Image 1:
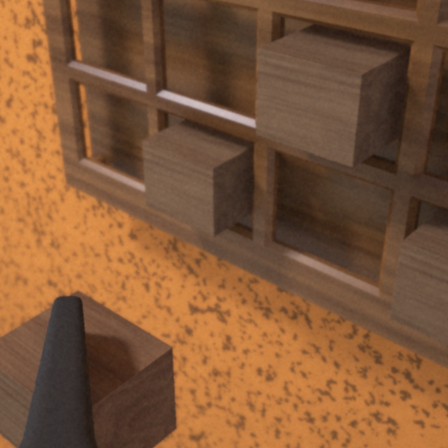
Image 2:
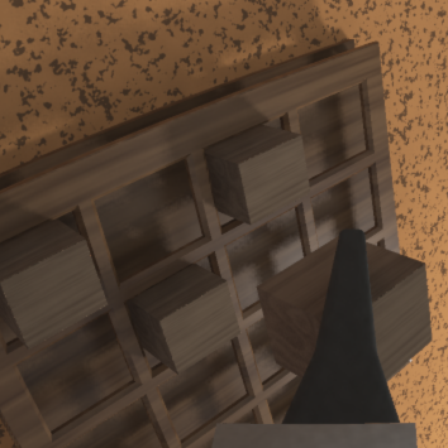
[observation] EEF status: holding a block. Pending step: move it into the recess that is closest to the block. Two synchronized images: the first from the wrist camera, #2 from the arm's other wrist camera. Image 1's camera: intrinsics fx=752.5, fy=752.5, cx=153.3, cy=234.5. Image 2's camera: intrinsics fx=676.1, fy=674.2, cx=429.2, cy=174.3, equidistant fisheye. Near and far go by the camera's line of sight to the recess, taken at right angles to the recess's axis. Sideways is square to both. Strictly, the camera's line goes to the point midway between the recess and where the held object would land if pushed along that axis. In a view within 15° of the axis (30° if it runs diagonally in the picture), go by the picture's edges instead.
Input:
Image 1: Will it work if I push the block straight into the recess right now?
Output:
Yes. It's lined up and straight, so push it straight in.
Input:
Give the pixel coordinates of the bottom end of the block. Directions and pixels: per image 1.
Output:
(127, 357)
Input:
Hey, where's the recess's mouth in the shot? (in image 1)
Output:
(322, 220)
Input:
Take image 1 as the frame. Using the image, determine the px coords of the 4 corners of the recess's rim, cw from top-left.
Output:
(271, 152), (388, 193), (375, 290), (268, 243)
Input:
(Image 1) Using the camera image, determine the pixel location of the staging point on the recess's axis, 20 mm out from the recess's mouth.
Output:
(274, 254)
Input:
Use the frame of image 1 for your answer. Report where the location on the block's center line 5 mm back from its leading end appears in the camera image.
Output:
(108, 370)
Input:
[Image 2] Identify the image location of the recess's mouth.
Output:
(154, 221)
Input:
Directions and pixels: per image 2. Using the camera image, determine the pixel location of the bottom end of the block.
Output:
(308, 297)
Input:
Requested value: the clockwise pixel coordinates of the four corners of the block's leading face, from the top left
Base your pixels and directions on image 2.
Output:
(255, 286), (342, 233), (353, 306), (275, 362)
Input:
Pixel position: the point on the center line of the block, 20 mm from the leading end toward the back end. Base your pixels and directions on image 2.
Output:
(373, 327)
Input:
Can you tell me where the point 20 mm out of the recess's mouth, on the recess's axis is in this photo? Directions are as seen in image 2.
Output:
(190, 240)
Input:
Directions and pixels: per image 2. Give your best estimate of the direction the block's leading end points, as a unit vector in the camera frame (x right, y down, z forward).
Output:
[-0.79, -0.20, 0.58]
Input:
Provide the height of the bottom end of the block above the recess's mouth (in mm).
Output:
68.3 mm
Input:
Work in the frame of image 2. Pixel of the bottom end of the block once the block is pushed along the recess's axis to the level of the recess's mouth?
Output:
(155, 221)
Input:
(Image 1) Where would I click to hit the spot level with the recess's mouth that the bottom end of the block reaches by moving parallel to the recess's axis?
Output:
(322, 220)
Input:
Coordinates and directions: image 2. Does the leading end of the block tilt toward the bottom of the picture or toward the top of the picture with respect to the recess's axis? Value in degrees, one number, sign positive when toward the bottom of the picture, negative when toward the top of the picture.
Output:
0.1
